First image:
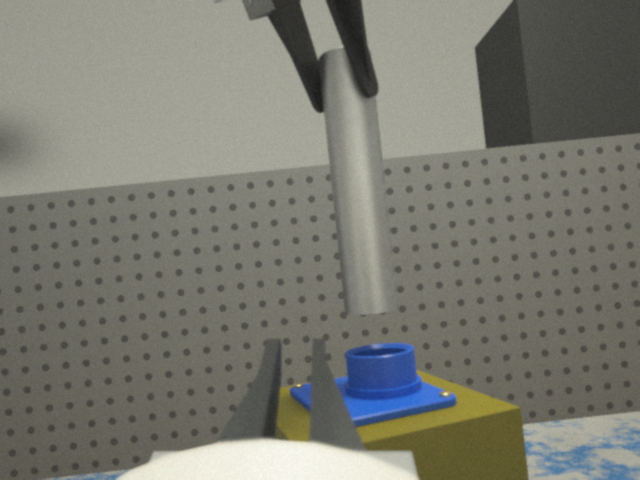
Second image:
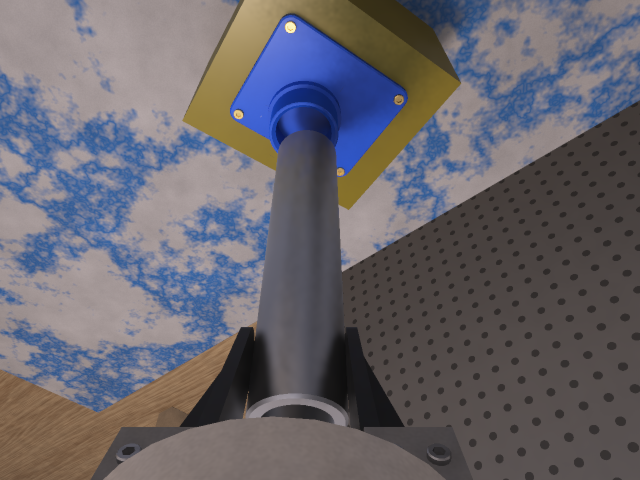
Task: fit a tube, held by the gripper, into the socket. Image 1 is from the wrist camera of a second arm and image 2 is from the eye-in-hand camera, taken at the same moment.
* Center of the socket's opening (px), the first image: [379, 349]
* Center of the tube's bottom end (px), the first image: [371, 310]
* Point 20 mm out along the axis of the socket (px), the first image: [375, 312]
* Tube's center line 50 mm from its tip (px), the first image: [361, 217]
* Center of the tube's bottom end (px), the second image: [307, 156]
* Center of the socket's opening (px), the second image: [303, 134]
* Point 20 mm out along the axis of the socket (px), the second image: [302, 155]
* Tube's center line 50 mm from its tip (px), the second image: [304, 220]
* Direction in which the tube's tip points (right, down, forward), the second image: [0.00, -0.66, 0.75]
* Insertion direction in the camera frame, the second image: [0.00, -0.66, 0.75]
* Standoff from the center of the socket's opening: 20.8 mm
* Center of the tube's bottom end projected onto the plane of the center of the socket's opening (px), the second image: [307, 135]
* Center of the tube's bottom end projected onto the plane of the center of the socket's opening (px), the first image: [375, 349]
